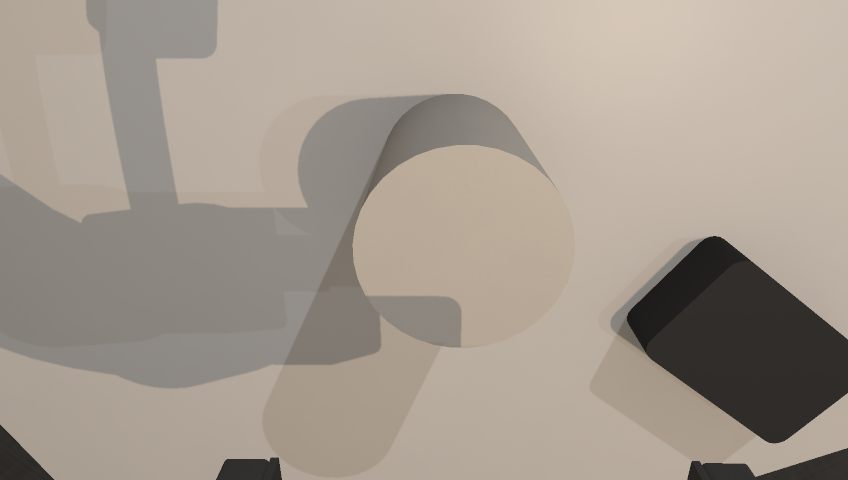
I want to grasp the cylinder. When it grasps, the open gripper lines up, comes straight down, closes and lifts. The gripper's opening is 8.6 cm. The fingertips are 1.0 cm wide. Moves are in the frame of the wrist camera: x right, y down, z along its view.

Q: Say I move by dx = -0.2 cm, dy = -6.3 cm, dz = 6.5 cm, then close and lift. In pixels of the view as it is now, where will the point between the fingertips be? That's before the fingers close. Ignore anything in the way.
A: (457, 200)

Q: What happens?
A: It's held firmly, and lifts cleanly.
